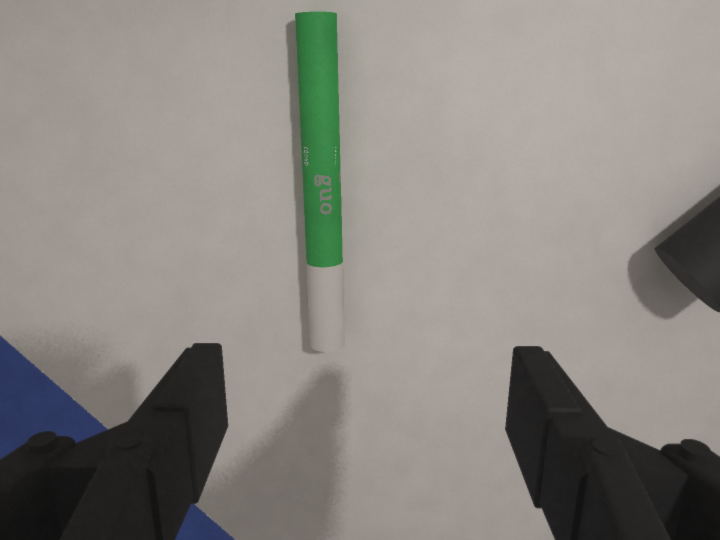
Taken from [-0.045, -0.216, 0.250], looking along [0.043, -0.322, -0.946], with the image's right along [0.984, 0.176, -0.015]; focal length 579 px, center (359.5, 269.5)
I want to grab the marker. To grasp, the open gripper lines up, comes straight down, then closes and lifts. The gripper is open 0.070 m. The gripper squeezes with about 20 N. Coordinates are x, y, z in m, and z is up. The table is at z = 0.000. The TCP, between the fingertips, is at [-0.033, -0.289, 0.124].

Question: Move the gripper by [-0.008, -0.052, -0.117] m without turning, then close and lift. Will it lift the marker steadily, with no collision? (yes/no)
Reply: yes

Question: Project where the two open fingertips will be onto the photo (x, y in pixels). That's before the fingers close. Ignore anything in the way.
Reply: [256, 350] and [407, 352]
